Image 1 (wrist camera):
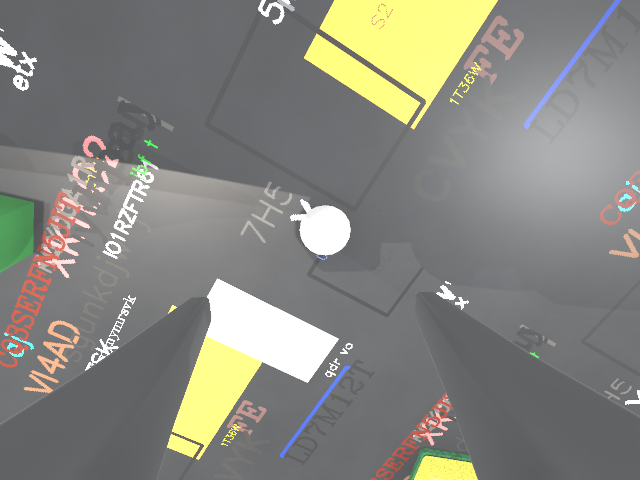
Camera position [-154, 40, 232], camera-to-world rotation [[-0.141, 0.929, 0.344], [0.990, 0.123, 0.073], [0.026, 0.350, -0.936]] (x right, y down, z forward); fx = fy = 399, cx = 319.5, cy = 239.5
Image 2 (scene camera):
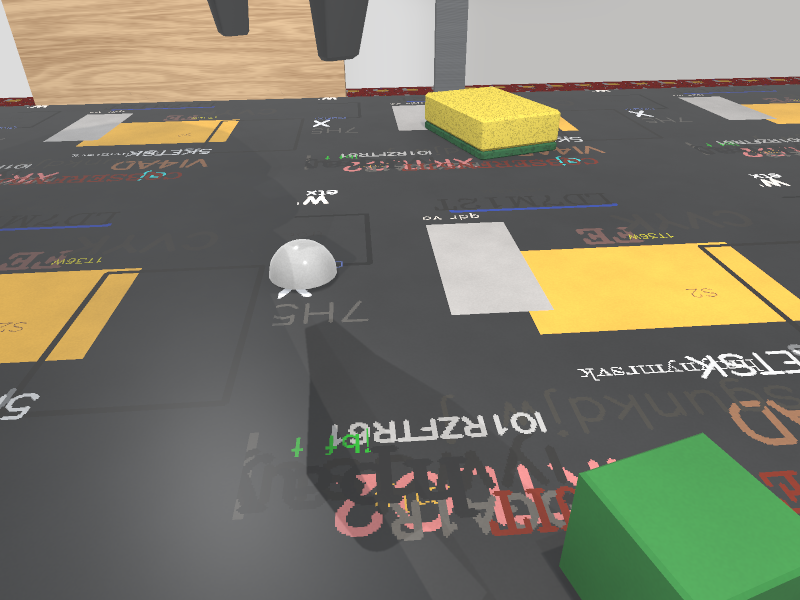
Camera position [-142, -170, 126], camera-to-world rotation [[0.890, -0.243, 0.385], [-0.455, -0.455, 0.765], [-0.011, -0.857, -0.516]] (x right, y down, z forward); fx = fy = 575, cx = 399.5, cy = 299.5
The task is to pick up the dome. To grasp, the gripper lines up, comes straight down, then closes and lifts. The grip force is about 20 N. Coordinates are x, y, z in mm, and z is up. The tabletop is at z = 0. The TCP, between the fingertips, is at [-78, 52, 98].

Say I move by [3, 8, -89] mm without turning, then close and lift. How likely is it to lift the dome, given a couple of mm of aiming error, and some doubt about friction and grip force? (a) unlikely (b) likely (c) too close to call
c

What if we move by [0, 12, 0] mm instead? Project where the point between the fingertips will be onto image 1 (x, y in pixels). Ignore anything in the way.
[344, 309]

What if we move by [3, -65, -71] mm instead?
[191, 230]

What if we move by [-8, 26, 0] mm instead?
[385, 294]
